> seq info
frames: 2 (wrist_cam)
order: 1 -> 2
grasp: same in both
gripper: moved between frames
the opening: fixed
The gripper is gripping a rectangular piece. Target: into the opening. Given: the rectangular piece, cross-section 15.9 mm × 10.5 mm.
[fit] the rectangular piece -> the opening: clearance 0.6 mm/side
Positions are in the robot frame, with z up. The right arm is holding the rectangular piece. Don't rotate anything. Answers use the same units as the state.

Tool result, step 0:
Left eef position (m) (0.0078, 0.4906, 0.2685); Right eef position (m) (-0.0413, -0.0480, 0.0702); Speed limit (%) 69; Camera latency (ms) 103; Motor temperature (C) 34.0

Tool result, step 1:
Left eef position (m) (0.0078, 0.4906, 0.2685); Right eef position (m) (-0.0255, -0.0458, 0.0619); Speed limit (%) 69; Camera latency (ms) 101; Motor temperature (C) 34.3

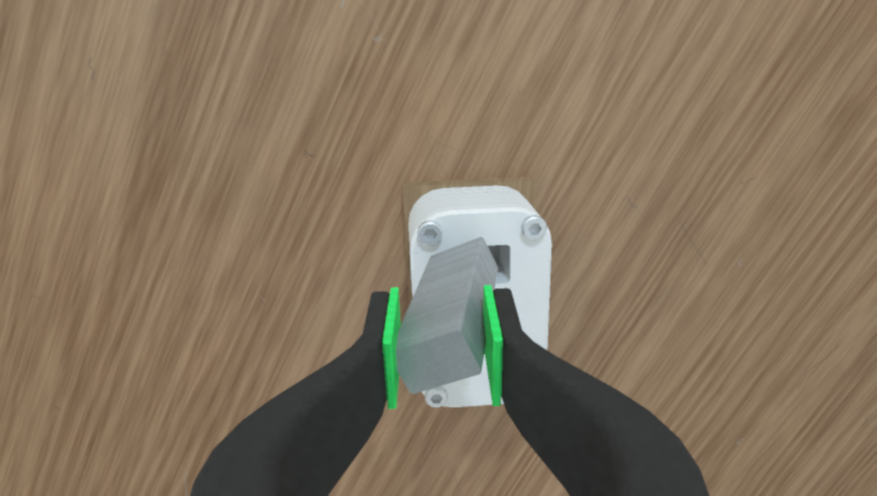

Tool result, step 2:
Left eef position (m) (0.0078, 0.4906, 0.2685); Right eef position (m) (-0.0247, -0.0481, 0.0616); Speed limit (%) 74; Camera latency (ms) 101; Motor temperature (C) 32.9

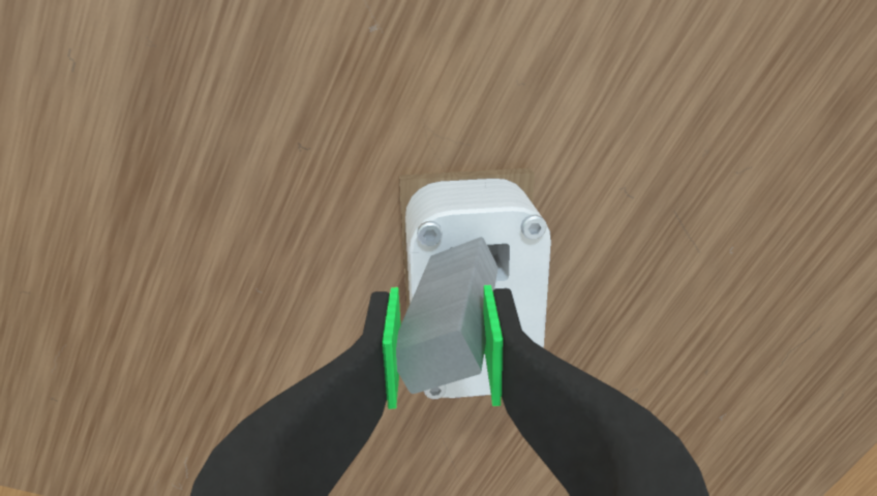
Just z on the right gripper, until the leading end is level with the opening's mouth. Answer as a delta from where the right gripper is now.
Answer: (0.0000, 0.0000, -0.0040)
